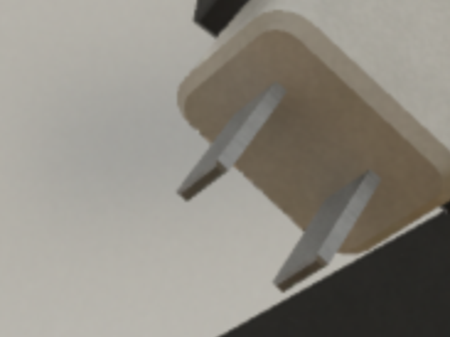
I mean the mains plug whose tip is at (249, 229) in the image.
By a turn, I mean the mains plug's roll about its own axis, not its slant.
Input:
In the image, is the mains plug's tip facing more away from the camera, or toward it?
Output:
toward
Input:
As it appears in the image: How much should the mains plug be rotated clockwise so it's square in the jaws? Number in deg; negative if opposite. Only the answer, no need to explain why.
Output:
-8
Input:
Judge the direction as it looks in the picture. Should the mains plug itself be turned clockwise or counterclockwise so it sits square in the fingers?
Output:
counterclockwise
